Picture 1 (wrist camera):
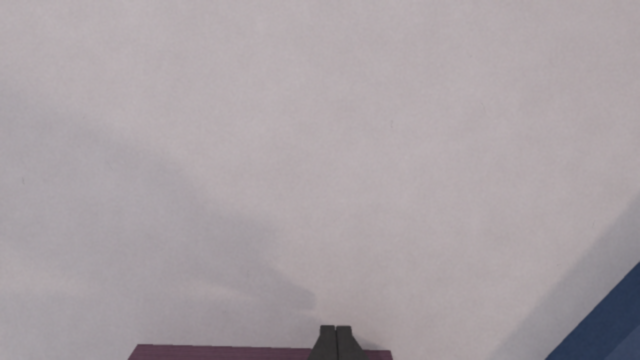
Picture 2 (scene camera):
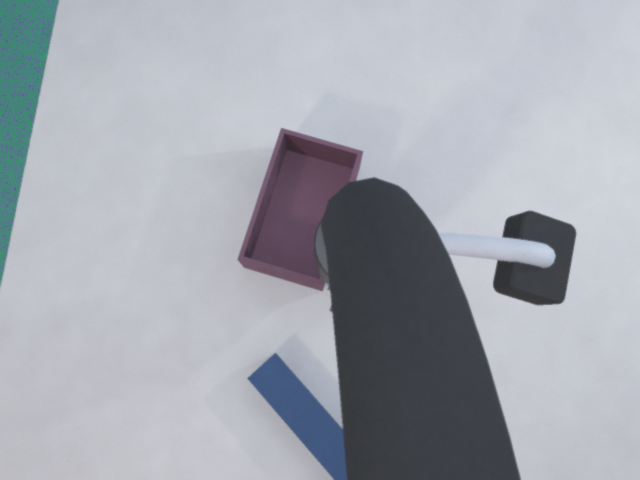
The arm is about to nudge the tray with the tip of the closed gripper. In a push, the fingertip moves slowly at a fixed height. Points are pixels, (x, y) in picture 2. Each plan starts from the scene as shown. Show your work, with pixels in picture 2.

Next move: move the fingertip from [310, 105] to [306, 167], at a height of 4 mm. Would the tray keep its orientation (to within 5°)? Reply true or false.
Center of mass: [302, 212]
The line of the push goes through the center of mass.
That leaves almost no lever to turn it.
Answer: true

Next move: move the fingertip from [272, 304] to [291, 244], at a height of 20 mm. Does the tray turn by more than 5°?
Center of mass: [302, 212]
The line of the push goes through the center of mass.
That leaves almost no lever to turn it.
Answer: No

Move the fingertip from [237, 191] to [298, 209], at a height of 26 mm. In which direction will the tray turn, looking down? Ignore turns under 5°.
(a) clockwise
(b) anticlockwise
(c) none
Center of mass: [302, 212]
The line of the push goes through the center of mass.
That leaves almost no lever to turn it.
Answer: c

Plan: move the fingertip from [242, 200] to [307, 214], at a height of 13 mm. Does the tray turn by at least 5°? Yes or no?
Center of mass: [302, 212]
The line of the push goes through the center of mass.
That leaves almost no lever to turn it.
Answer: No

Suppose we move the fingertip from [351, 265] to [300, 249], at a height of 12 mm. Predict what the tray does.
Center of mass: [302, 212]
Looking along the push, its line passes 31 mm left of the center of mass.
Pushing on the left turns it clockwise.
Answer: It slides, and turns clockwise by about 15° (seen from above).

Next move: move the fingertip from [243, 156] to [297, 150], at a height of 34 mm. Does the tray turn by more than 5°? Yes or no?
Center of mass: [302, 212]
Looking along the push, its line passes 51 mm left of the center of mass.
Pushing on the left turns it clockwise.
Answer: Yes
